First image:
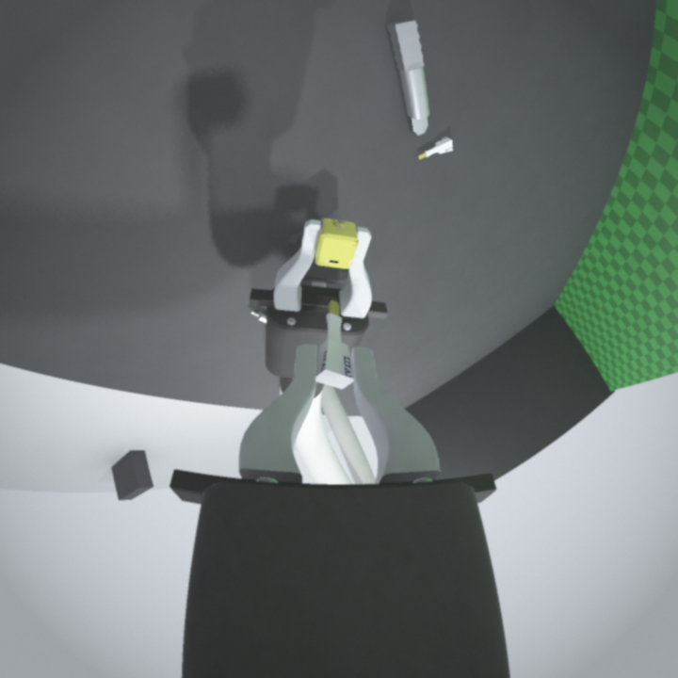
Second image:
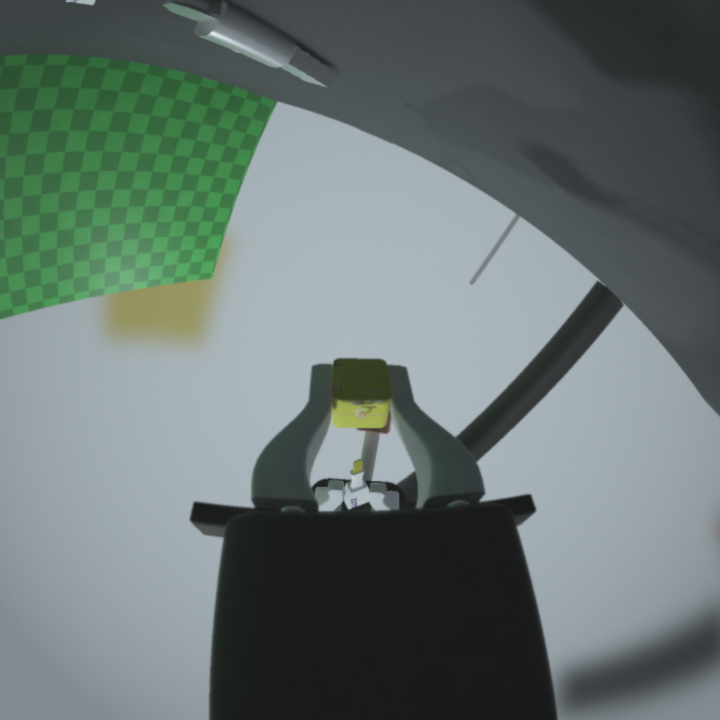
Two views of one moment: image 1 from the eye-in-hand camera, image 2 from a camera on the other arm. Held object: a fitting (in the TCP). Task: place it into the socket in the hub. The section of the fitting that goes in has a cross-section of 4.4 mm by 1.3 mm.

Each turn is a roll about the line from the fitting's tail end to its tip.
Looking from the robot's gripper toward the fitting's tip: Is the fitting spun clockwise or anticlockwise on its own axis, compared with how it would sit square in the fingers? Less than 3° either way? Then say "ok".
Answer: Clockwise
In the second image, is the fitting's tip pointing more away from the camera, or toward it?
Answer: Toward
